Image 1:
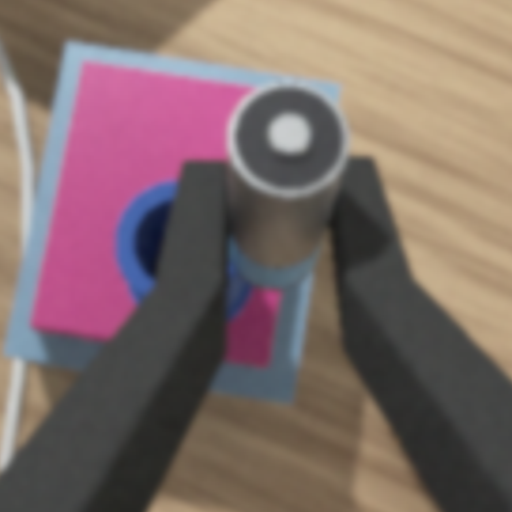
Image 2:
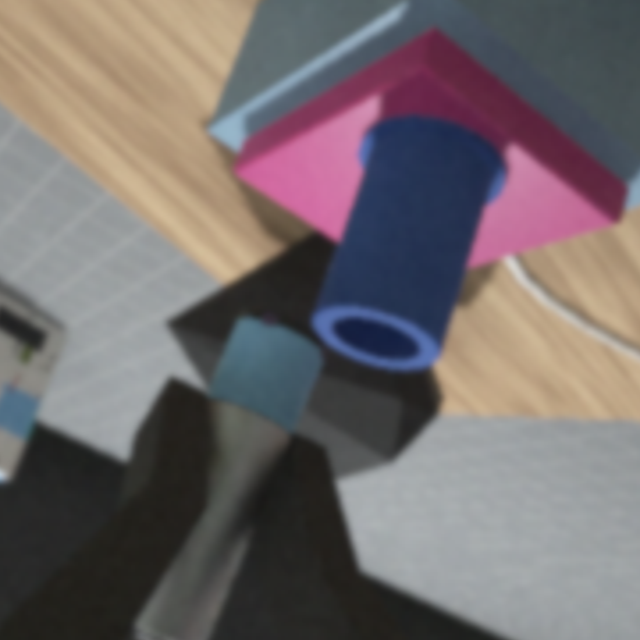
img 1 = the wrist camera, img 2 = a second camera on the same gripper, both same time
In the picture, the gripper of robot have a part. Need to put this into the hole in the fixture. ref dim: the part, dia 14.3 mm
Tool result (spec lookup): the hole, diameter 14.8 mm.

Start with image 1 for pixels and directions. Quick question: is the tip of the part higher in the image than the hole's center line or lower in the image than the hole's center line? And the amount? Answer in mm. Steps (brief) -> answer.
Leading end at (273, 247), hole at (178, 242)
Gap along the axis ≈ 6.1 mm
Pushed straight in, it lands at (273, 252)
Its miss has a component of 10.4 px down in the image
Scale that way ≈ 6.06 px/mm
Offset = 10.4 / 6.06 = 1.7 mm
Answer: Lower, 1.7 mm
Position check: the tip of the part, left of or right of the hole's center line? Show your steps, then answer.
Leading end at (273, 247), hole at (178, 242)
Gap along the axis ≈ 6.1 mm
Pushed straight in, it lands at (273, 252)
Its miss has a component of 95.0 px right
Scale that way ≈ 6.07 px/mm
Offset = 95.0 / 6.07 = 15.7 mm
Answer: Right
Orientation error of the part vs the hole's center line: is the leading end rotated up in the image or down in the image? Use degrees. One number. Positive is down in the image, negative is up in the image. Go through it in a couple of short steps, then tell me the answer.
Leading end at (273, 247)
50 mm back along its center line: (289, 136)
If it were straight, that would be at (277, 181)
The difference has a component of 45.2 px up in the image
At about 8.5 px/mm, that's 45.2 / 8.5 = 5.3 mm
Its tail end leans asin(5.3 / 50) = 6° that way, so its leading end points down in the image
Answer: 6
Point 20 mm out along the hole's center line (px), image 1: (167, 221)
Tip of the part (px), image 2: (285, 328)
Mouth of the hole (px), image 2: (375, 339)
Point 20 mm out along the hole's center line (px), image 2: (338, 453)
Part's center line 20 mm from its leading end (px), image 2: (235, 447)
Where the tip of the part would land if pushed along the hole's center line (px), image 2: (297, 293)
